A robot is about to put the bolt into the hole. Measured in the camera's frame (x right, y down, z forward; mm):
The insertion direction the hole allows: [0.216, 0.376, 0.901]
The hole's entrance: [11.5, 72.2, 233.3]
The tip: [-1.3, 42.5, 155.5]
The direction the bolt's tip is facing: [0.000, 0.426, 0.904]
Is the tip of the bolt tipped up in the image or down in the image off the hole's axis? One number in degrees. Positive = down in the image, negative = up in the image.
3
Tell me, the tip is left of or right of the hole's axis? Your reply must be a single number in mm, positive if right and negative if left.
5.4
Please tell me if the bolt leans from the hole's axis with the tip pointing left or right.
Left
